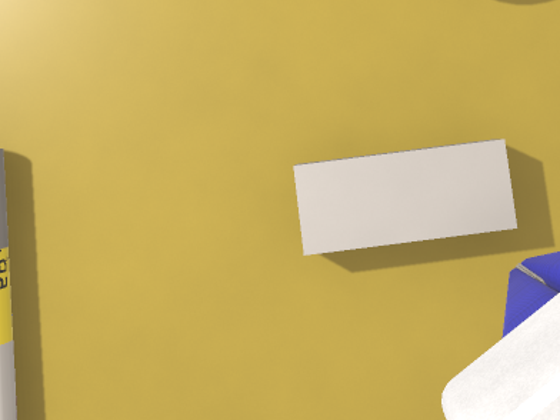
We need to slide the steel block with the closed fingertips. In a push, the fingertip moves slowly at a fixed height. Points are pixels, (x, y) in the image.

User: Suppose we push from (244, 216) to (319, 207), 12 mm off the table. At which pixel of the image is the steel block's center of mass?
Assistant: (402, 194)

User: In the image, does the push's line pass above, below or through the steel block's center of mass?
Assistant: Through it

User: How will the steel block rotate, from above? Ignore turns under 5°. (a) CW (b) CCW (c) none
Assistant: c
